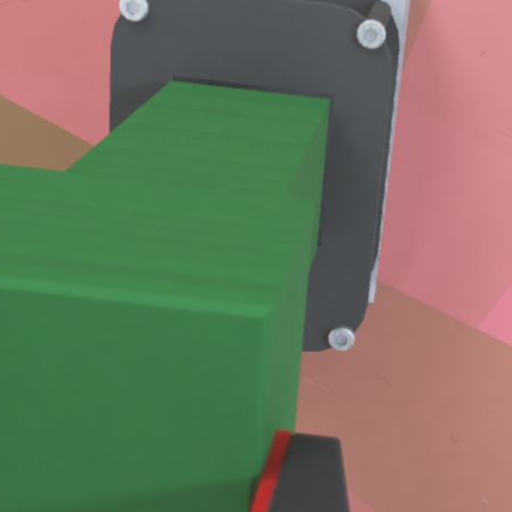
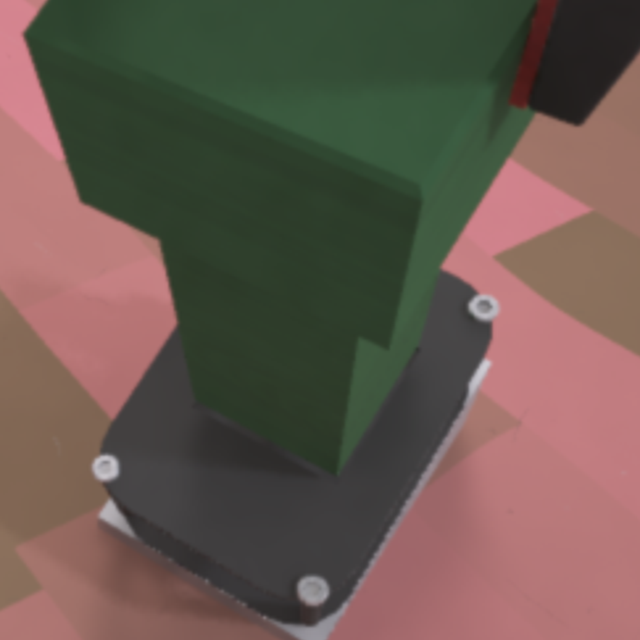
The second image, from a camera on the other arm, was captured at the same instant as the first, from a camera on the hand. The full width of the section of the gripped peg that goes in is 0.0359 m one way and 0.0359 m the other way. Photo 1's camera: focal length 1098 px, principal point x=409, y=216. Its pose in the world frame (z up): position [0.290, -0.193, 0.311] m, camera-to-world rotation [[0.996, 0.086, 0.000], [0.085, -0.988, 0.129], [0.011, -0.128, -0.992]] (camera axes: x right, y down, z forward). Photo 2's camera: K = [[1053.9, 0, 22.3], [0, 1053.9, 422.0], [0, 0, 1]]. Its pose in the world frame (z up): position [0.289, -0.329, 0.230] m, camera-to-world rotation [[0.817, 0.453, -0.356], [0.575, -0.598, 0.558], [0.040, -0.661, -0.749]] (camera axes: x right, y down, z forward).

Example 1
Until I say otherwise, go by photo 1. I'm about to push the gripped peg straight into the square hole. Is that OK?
Yes. It's lined up and straight, so guide it straight in.
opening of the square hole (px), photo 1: x=248, y=162
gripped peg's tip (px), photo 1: x=245, y=166
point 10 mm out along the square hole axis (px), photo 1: x=240, y=175
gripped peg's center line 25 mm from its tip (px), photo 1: x=224, y=199
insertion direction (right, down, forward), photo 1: [0.04, -0.32, 0.94]
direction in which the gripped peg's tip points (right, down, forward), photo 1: [0.04, -0.32, 0.95]
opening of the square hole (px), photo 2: x=304, y=378
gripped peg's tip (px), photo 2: x=304, y=372
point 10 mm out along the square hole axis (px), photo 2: x=305, y=361
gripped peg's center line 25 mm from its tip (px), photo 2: x=306, y=326
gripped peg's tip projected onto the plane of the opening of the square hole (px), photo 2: x=304, y=377
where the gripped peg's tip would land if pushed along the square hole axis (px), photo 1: x=248, y=162
